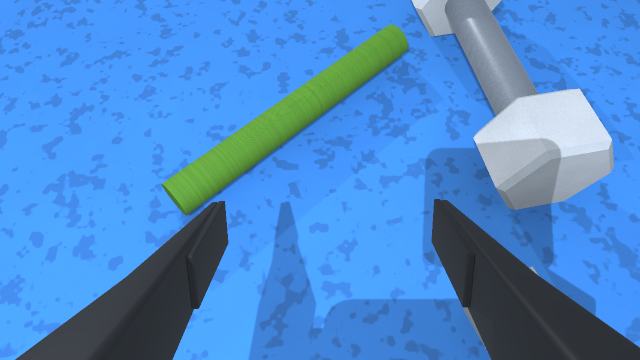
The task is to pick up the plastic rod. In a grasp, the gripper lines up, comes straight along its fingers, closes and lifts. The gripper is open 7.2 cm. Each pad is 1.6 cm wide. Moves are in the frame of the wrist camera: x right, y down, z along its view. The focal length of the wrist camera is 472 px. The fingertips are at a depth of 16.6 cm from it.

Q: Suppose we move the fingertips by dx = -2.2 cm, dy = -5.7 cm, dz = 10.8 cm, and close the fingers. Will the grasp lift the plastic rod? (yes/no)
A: no

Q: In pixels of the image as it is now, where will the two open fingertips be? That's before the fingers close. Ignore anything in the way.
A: (225, 107) and (349, 105)

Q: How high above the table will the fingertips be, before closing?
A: 1.7 cm

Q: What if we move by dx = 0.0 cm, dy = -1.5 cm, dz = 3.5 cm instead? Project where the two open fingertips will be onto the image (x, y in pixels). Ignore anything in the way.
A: (243, 180) and (412, 178)

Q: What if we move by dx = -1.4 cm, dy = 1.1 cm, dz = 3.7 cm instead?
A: (211, 239) and (379, 238)
